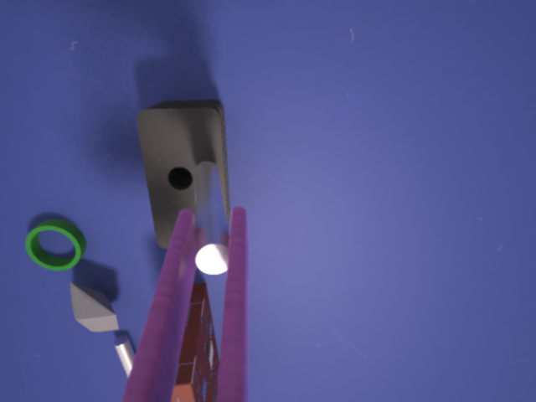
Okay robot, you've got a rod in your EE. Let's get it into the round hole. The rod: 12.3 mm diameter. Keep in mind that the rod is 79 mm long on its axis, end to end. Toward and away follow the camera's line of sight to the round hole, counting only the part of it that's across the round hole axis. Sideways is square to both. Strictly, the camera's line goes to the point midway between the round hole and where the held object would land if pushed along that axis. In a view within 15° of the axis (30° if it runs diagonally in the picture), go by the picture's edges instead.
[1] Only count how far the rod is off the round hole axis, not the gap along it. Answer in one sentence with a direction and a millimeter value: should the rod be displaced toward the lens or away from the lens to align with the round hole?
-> It should be displaced 12.9 mm away from the lens.
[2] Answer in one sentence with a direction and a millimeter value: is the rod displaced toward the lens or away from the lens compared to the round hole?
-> It is displaced 12.9 mm toward the lens.
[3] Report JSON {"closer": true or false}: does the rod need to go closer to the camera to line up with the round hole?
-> {"closer": false}
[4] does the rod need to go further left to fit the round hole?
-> yes
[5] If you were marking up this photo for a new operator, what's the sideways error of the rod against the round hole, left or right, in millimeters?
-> Right, 12.0 mm
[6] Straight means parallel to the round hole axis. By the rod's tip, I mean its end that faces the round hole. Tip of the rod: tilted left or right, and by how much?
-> Left by 8°
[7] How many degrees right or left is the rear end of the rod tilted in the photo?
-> 8° right.
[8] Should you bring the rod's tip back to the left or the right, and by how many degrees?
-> The right, 8°
